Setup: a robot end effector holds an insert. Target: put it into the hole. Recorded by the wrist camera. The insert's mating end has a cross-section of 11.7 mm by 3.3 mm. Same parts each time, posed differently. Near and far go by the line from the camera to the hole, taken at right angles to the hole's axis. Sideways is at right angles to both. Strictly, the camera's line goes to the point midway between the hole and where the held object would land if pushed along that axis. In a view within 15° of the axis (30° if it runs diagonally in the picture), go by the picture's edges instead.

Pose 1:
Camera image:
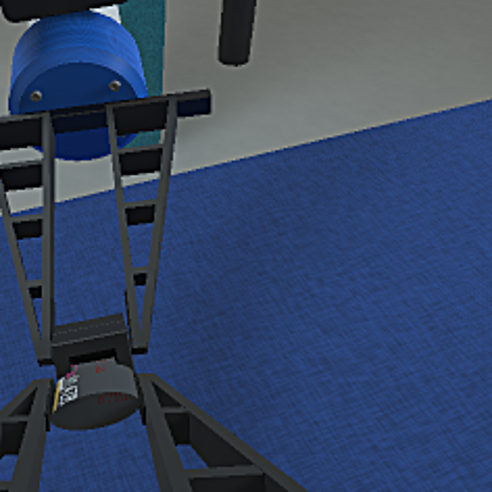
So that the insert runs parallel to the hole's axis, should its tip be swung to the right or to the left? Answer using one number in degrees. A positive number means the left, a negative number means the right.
0

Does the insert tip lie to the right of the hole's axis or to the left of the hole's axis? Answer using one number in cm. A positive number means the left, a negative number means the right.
-0.02

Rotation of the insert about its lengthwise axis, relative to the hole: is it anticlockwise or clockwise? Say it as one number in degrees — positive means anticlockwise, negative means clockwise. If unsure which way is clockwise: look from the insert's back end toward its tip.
0

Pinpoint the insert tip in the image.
(94, 367)

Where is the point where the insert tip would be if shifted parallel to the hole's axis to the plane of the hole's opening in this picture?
(94, 362)

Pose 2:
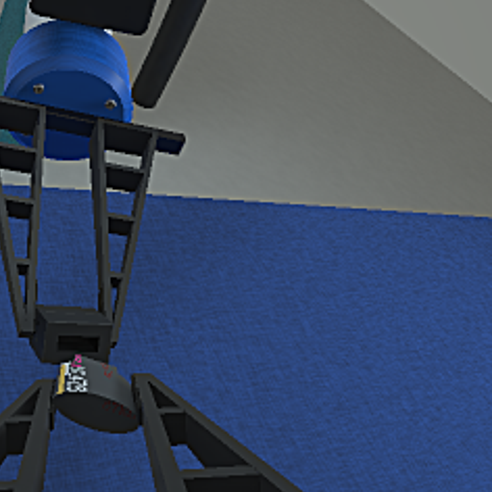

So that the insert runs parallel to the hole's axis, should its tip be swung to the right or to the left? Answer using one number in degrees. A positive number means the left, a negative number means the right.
15

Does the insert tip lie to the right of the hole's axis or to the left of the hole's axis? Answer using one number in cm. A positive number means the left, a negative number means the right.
0.19

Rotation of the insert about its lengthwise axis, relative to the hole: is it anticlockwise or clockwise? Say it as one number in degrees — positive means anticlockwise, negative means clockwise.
-11

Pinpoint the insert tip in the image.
(94, 366)

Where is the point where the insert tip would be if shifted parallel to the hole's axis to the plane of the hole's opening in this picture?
(72, 341)

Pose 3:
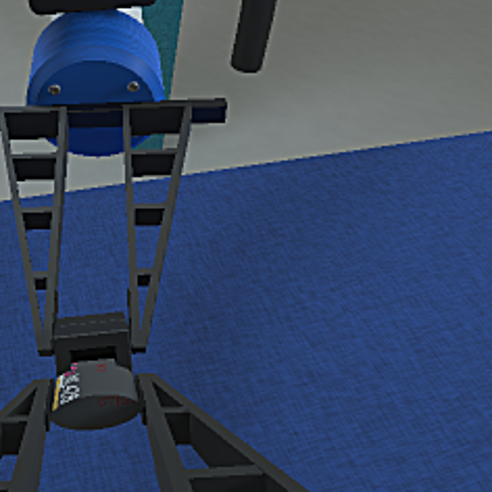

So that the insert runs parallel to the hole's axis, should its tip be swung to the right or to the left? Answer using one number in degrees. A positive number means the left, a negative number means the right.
0

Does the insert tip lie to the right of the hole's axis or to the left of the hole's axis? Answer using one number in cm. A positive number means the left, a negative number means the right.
0.00

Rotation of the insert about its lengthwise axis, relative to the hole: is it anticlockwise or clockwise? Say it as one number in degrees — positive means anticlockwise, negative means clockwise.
0

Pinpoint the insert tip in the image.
(93, 366)

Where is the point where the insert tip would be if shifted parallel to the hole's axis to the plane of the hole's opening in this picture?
(93, 356)

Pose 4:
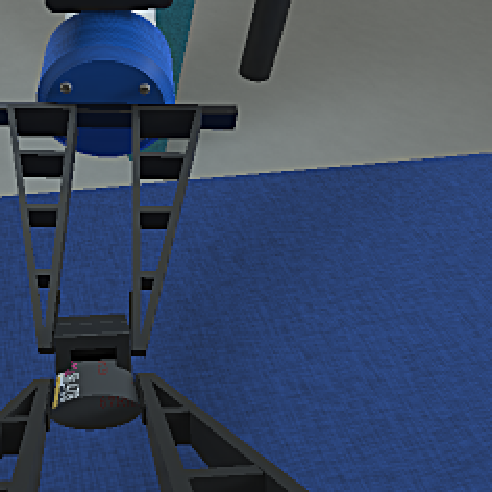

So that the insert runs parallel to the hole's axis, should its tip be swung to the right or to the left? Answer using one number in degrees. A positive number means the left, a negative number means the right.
0

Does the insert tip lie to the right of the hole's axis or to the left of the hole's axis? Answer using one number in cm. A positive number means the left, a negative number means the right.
0.00

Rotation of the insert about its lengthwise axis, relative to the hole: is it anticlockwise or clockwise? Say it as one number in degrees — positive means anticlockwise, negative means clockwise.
0

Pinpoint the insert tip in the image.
(93, 366)

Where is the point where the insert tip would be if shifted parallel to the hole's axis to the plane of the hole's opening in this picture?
(93, 357)

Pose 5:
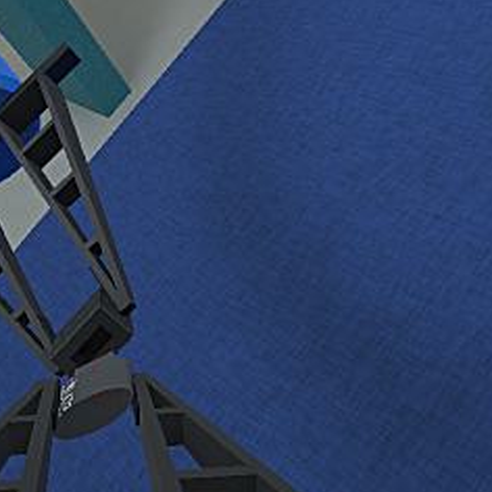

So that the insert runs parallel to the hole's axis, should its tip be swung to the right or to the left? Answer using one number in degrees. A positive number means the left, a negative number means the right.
1

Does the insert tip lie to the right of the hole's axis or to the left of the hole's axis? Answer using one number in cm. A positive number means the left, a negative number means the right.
-0.19

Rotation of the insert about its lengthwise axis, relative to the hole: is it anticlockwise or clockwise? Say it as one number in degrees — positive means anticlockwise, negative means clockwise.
-20

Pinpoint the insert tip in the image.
(97, 365)

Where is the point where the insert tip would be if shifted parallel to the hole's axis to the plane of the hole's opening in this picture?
(97, 353)

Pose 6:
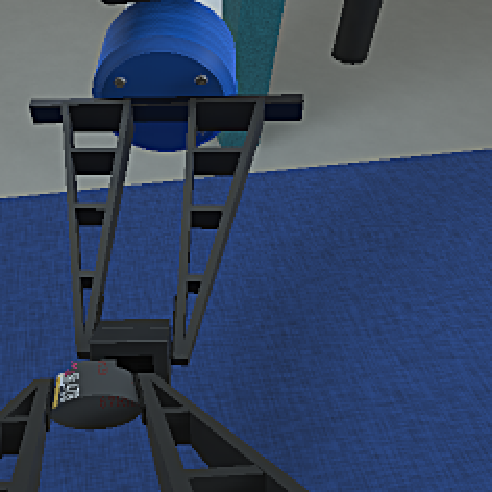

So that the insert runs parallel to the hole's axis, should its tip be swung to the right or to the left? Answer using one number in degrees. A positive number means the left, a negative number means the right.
-9

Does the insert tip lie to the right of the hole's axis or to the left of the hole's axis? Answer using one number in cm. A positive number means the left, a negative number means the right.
0.89

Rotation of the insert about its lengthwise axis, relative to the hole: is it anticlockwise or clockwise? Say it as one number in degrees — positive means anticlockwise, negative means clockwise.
-1

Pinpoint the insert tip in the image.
(93, 366)

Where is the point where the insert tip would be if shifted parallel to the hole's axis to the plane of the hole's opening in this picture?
(95, 362)
